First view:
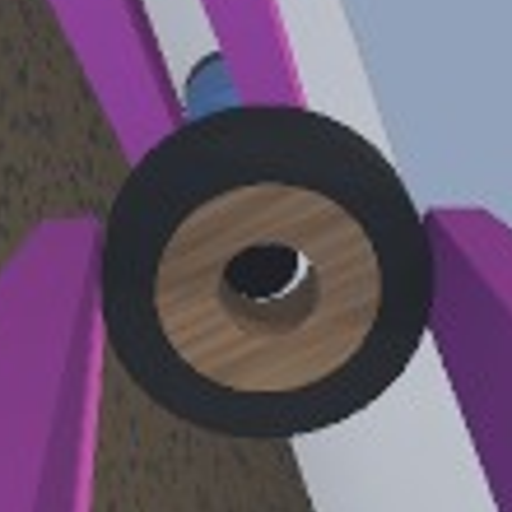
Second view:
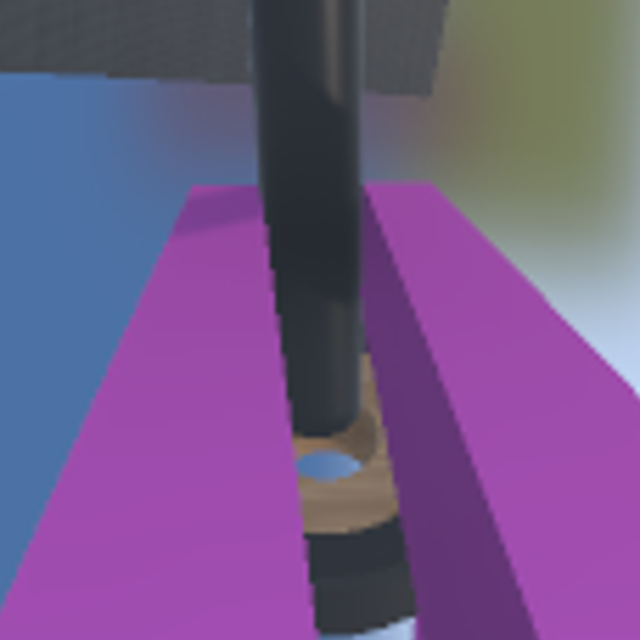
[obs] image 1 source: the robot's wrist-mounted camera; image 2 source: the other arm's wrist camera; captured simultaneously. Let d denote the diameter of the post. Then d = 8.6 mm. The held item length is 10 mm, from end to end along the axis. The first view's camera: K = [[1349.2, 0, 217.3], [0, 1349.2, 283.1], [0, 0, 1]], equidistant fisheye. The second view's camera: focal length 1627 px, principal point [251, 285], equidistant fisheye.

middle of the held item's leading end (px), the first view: [262, 255]
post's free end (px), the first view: [259, 262]
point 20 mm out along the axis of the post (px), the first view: [272, 332]
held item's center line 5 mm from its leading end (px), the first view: [265, 272]
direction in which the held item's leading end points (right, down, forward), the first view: [-0.03, -0.38, 0.92]
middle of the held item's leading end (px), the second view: [326, 435]
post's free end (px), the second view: [316, 403]
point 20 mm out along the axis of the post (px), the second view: [319, 521]
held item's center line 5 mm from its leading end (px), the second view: [326, 465]
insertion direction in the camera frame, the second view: [-0.05, -0.68, -0.73]
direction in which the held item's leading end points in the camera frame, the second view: [-0.03, -0.66, -0.75]
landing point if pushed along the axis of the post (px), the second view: [325, 416]
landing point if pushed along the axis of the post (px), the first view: [260, 246]
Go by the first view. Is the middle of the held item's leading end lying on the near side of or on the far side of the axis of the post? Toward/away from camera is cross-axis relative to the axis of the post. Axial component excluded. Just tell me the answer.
near side
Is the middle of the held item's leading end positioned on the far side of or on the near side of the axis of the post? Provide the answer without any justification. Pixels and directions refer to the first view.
near side
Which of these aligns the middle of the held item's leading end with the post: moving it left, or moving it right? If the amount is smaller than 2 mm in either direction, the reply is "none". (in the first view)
none
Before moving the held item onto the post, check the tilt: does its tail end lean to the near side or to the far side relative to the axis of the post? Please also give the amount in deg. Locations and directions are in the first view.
2.0 degrees to the far side
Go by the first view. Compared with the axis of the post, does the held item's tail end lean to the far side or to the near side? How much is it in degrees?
2.0 degrees to the far side
